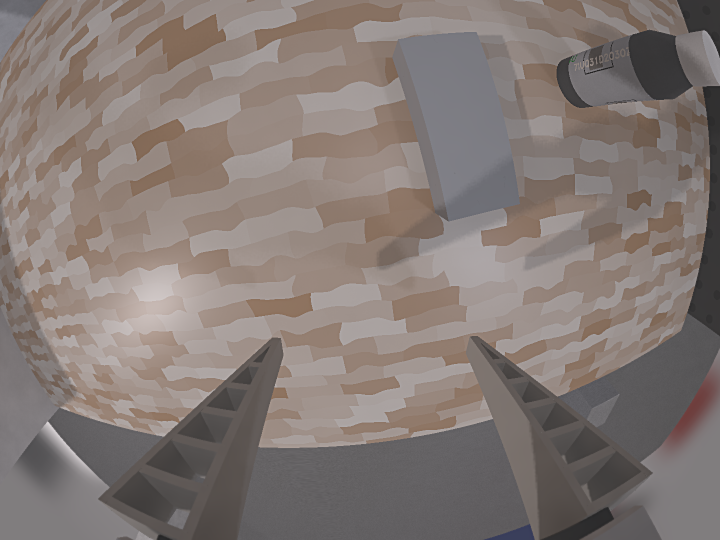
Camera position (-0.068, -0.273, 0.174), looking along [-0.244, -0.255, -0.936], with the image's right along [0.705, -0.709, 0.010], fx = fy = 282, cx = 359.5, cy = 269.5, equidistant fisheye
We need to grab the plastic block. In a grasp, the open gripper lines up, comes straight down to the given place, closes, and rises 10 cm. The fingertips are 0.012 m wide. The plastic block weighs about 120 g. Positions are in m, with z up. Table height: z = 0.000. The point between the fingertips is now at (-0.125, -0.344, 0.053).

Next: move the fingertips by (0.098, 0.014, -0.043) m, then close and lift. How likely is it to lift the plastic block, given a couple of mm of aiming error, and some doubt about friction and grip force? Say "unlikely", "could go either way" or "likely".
likely
